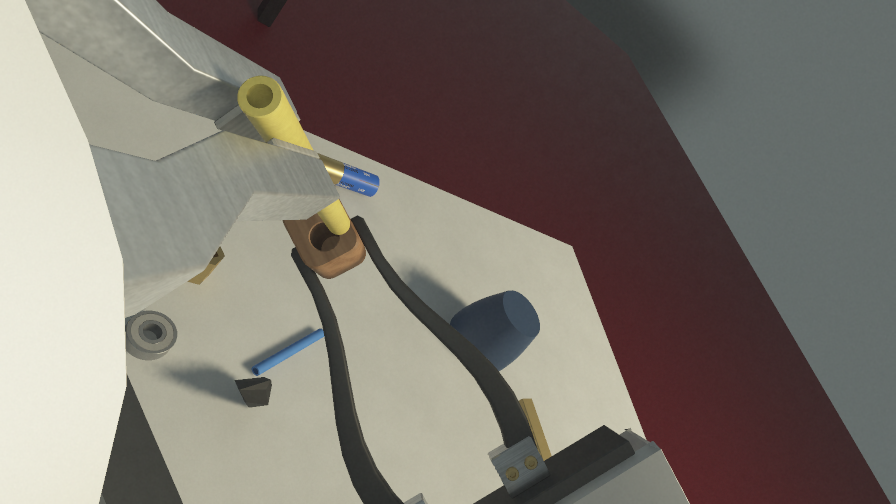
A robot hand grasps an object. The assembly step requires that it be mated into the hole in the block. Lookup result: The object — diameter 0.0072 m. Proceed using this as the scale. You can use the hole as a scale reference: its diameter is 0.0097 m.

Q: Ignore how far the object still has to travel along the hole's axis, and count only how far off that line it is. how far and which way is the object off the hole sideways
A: 6 mm right
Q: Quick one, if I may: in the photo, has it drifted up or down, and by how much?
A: Up, 3 mm
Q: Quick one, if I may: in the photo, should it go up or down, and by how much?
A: Down, 3 mm
